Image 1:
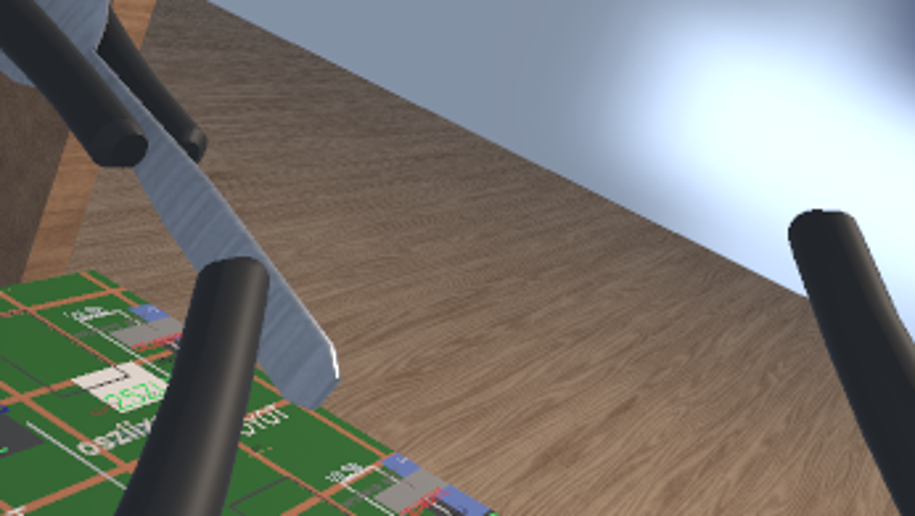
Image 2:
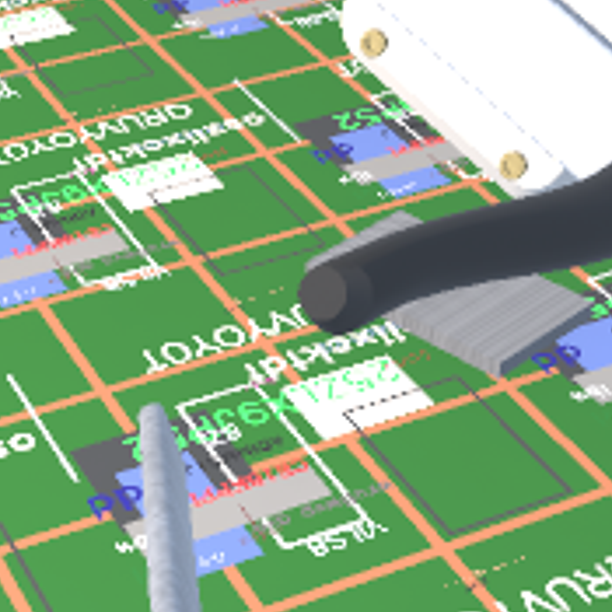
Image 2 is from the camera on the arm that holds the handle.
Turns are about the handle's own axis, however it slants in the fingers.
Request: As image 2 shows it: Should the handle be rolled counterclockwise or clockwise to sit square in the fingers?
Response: Clockwise

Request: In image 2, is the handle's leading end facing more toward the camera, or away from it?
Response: Away
